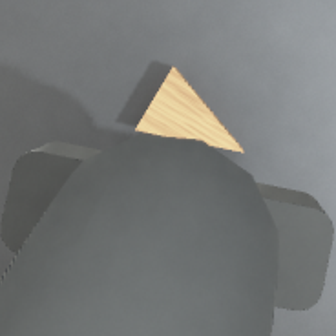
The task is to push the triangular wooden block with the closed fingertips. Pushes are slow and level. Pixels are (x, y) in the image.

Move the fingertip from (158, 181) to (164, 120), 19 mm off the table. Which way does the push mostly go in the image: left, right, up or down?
up

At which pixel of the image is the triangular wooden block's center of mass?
(184, 115)

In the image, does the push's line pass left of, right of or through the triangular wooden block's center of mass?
Left of it

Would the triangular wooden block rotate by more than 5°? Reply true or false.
true
